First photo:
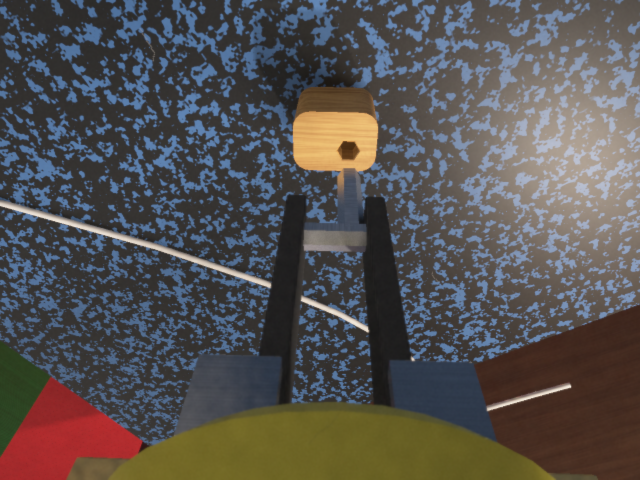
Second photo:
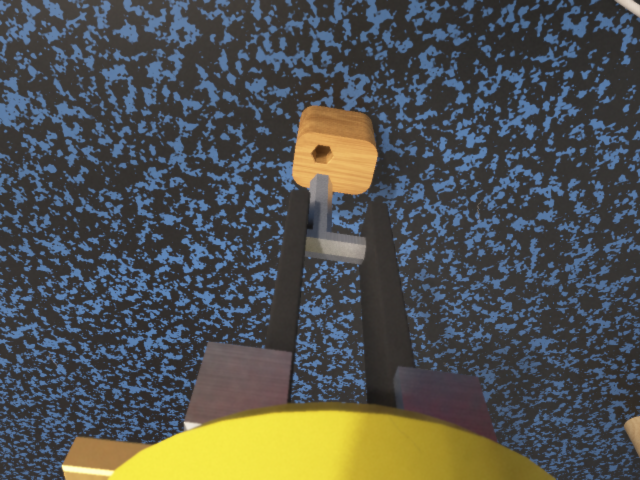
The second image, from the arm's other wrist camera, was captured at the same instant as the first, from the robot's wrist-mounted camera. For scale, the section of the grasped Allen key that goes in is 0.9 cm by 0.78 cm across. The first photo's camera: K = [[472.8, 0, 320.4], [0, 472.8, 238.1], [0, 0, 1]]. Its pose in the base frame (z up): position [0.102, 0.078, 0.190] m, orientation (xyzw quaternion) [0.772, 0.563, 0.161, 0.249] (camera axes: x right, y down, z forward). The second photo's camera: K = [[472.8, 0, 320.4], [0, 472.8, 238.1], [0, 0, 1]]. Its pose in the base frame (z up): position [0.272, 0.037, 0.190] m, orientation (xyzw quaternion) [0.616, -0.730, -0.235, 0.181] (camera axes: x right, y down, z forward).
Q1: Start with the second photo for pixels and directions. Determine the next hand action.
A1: It's lined up and straight, so guide it straight in.
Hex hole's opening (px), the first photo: (348, 150)
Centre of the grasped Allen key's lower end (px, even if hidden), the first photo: (348, 176)
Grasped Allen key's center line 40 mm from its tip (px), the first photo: (351, 231)
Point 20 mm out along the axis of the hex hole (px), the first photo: (348, 170)
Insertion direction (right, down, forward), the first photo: [0.03, -0.56, 0.82]
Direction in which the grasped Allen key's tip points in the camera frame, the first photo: [0.03, -0.57, 0.82]
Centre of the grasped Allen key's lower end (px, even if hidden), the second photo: (321, 182)
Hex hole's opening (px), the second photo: (322, 155)
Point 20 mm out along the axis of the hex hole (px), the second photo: (321, 175)
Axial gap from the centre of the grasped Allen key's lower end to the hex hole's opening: 25.4 mm
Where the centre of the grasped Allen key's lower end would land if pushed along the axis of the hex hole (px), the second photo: (322, 155)
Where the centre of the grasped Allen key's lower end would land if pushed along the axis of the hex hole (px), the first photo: (347, 150)
